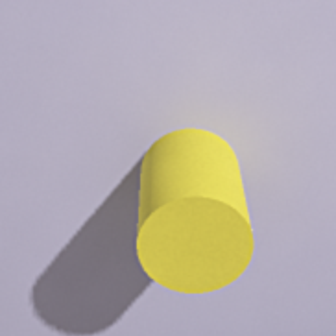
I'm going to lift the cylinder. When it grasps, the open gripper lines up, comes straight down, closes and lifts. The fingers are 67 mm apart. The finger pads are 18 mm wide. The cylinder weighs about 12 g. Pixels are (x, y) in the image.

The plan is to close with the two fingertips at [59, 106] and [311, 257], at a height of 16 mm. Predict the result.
It's held firmly, and lifts cleanly.
